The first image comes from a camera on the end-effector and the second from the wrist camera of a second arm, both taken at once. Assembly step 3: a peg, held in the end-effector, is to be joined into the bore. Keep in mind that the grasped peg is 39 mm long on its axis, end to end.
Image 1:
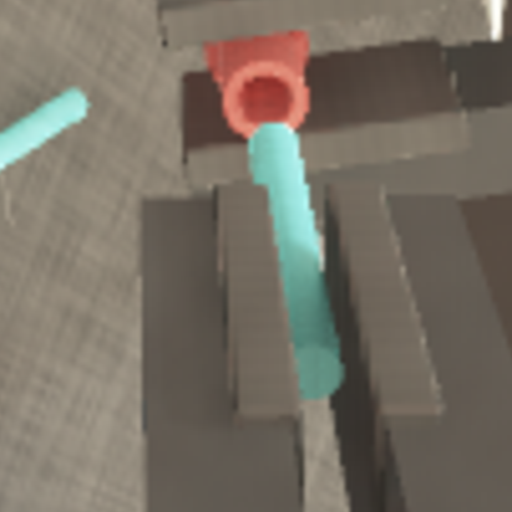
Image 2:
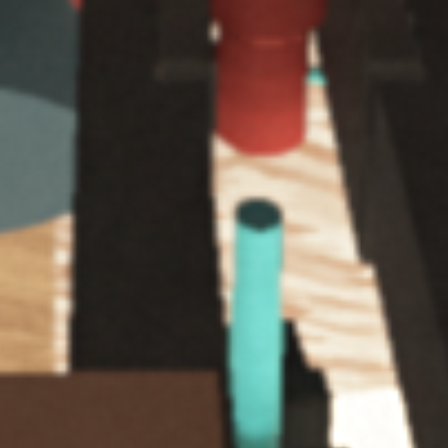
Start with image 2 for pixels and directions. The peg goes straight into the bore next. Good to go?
Yes. It's lined up and straight, so slide it straight in.
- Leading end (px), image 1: [272, 144]
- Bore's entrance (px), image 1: [265, 100]
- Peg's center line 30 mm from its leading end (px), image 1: [301, 312]
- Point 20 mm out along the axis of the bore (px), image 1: [281, 195]
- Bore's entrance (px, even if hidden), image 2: [260, 126]
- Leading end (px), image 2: [258, 213]
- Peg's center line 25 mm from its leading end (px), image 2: [253, 429]
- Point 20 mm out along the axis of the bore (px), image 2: [256, 304]
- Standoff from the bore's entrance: 9.7 mm
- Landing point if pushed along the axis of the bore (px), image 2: [260, 126]
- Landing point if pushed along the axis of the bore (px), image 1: [265, 100]
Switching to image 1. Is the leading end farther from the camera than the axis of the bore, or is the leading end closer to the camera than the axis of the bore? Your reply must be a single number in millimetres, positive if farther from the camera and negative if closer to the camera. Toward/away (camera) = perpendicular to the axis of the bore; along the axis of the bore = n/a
0.0
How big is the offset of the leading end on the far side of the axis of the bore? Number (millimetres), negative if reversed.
0.0
